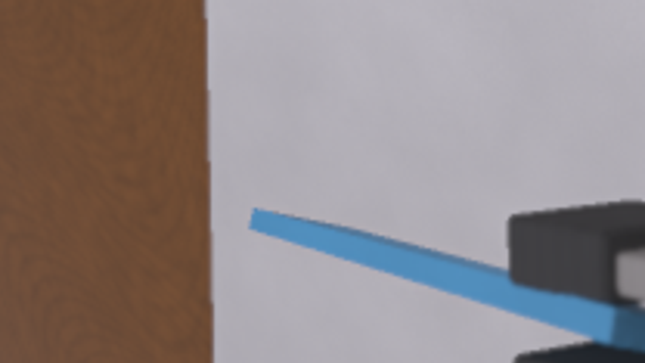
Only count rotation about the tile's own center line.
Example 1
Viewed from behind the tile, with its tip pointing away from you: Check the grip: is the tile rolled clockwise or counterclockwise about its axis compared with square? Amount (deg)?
Clockwise, 15.6°
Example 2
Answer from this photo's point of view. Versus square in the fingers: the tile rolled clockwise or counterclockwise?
Clockwise
